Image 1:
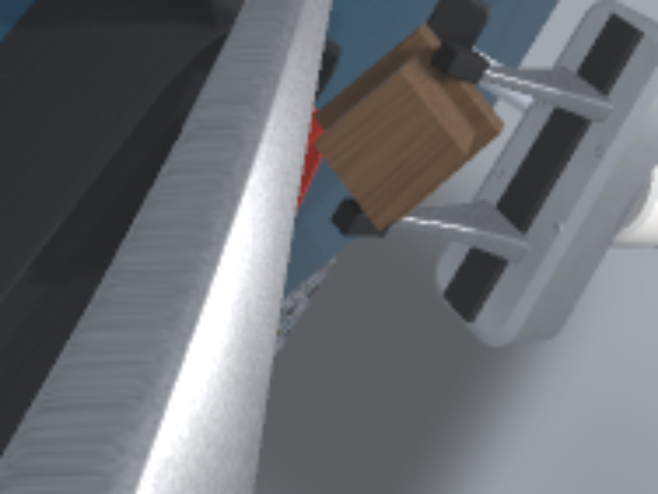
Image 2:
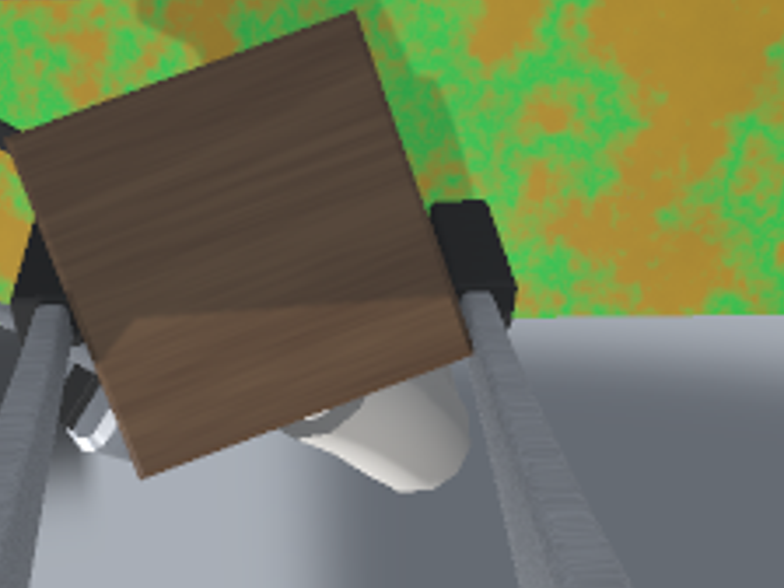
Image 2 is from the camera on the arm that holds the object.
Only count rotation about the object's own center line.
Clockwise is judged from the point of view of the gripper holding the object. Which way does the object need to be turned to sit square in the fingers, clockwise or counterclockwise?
clockwise
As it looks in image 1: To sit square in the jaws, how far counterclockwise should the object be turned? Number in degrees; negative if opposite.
19
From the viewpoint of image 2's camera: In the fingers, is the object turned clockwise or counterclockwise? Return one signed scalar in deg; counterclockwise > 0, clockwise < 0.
19
